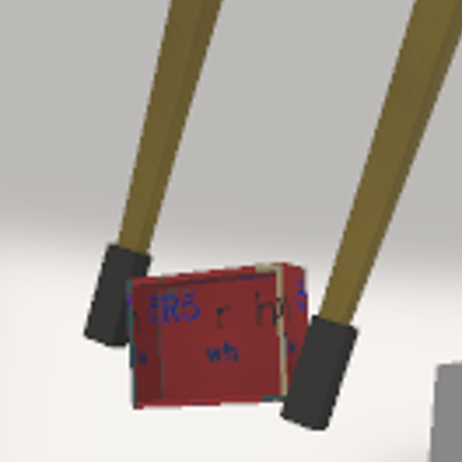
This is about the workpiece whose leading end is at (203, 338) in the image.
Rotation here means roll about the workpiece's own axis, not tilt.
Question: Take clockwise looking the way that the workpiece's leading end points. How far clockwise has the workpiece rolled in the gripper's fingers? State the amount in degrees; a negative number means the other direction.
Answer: 22
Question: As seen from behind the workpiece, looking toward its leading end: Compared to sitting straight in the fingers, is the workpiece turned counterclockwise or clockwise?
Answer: Clockwise
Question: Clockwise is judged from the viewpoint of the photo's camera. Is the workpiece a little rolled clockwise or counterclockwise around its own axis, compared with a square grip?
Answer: Counterclockwise
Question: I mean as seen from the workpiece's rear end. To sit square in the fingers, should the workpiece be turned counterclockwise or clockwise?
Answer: Counterclockwise
